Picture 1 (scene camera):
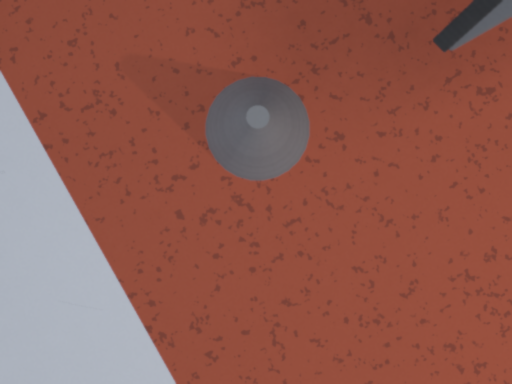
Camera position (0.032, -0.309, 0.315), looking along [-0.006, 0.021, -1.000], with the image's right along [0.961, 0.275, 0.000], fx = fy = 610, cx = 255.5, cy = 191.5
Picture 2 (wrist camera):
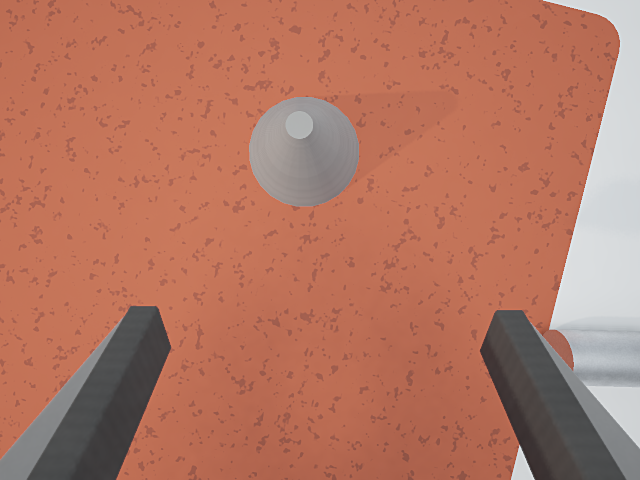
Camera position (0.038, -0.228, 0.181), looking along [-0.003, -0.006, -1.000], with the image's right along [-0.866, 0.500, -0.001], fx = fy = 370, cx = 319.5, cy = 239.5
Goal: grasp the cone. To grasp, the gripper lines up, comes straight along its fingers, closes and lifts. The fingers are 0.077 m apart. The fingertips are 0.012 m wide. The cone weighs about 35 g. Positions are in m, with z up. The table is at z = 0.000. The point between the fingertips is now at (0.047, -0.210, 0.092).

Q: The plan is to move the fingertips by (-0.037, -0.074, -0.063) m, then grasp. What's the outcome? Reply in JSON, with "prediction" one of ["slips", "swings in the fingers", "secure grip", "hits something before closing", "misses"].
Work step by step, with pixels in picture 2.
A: Open fingertips: (217, 92) and (404, 94)
Their height above the table: 0.029 m
Way in: clear.
The fingers overlap it by 0.019 m from their tips.
They meet a corner or a slope.
That's too steep for friction to hold.
Answer: {"prediction": "slips"}
